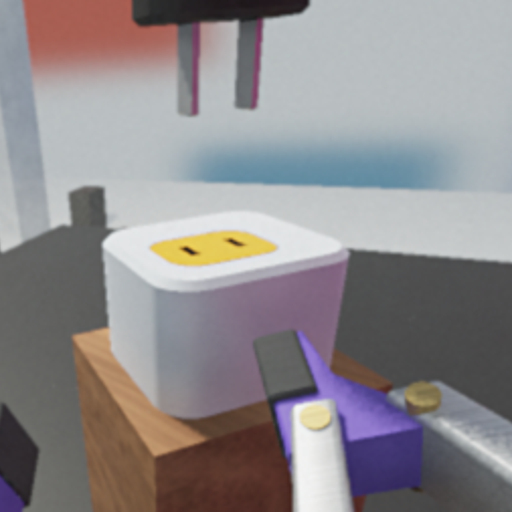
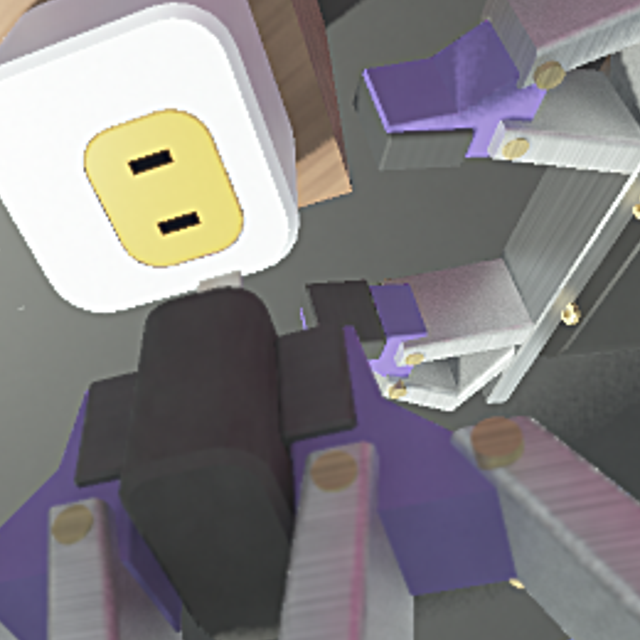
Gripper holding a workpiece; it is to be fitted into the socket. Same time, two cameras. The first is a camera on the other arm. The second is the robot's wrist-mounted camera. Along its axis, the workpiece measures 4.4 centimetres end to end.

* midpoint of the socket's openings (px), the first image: [212, 246]
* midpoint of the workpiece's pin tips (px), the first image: [217, 112]
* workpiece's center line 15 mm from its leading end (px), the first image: [220, 21]
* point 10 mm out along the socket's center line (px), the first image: [213, 205]
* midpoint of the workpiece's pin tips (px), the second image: [235, 312]
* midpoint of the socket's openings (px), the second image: [165, 193]
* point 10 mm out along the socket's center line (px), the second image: [159, 222]
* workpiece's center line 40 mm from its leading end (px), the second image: [231, 532]
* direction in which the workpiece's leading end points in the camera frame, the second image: [0.05, -0.60, 0.80]
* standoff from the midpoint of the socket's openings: 31.1 mm
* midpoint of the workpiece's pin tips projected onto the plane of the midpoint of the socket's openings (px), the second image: [240, 206]
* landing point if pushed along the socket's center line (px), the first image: [212, 264]
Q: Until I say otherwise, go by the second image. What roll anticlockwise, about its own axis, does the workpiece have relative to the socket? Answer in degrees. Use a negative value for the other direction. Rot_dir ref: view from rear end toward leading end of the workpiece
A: -1
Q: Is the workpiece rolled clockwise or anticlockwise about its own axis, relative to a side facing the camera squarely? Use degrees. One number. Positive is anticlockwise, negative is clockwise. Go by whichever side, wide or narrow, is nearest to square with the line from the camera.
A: 20
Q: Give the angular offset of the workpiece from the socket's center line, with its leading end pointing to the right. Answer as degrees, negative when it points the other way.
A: -1
